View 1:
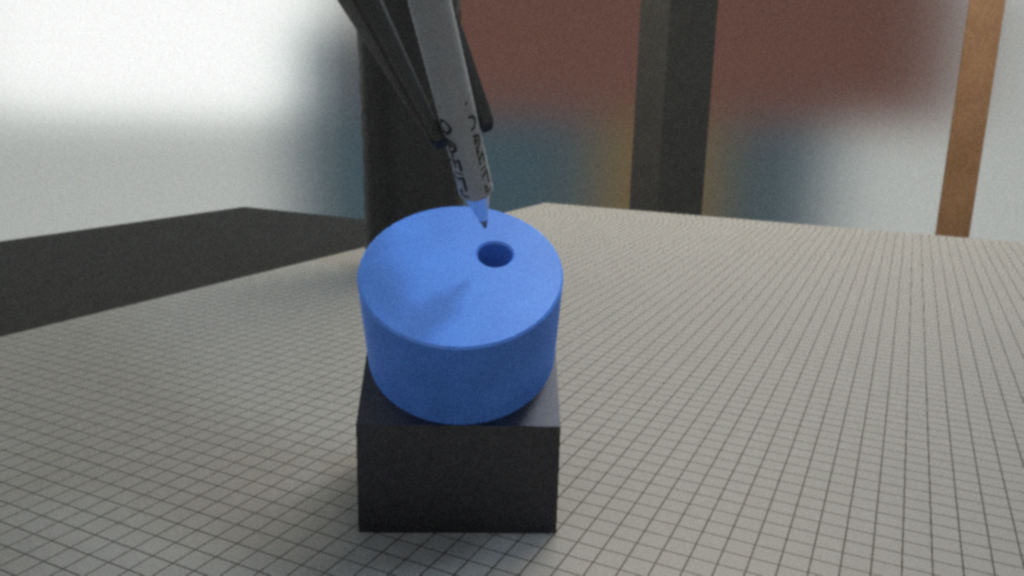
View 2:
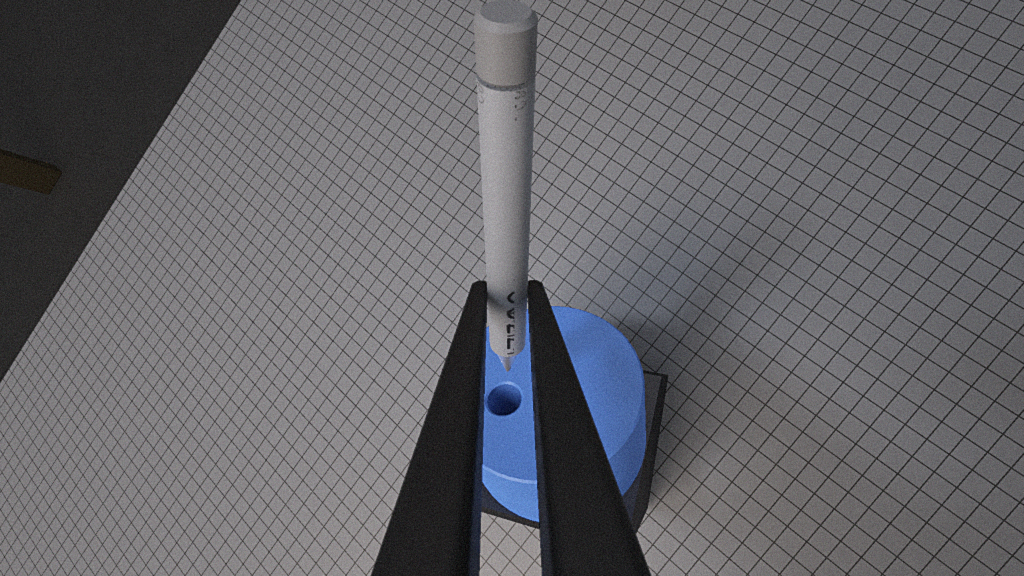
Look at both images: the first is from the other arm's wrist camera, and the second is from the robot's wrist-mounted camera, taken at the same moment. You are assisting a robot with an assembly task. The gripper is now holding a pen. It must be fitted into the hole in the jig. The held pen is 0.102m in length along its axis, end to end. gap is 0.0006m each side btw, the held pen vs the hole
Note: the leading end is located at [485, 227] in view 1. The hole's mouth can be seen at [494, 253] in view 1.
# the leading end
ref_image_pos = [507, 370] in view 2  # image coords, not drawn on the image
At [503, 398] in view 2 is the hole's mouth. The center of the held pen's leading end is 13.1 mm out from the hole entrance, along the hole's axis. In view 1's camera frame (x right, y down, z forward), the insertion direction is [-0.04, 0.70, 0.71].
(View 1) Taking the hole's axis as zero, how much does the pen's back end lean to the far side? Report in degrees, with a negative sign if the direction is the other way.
-3

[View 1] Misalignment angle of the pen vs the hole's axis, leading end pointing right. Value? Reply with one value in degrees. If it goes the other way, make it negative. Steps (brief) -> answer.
Leading end at [485, 227]
50 mm back along its center line: [449, 82]
If it were straight, that would be at [487, 73]
The difference has a component of 37.7 px left
At about 4.08 px/mm, that's 37.7 / 4.08 = 9.2 mm
Its back end leans asin(9.2 / 50) = 11° that way, so its leading end points right
=> 11

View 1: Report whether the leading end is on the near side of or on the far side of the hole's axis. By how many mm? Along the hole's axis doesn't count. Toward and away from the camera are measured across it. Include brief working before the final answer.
View 1: leading end at [485, 227], hole at [494, 253]
View 2: leading end at [507, 370], hole at [503, 398]
Let g be the gap along the axis, d the offset away from view 1's camera, and s the offset to the right in view 1
s ≈ -3.0 mm
In view 1 it looks 7.7 mm out along the axis: 0.73 g + 0.68 d + 0.01 s = 7.7
In view 2 it looks 6.9 mm out along the axis: 0.51 g - 0.65 d + 0.56 s = 6.9
Solving: g = 13.2 mm, d = -2.8 mm
=> near side, 2.8 mm
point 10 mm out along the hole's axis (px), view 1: [495, 229]
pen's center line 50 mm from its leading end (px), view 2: [507, 251]
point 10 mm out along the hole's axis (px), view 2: [496, 382]
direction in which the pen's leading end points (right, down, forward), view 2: [-0.01, 0.63, 0.78]
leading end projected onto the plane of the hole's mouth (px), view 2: [516, 392]
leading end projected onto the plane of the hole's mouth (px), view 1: [484, 260]

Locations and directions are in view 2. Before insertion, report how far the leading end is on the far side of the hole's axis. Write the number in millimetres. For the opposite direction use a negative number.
0.3

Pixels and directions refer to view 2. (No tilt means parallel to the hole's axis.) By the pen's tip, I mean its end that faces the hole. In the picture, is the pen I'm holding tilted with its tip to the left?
Yes

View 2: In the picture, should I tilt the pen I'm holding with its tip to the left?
No
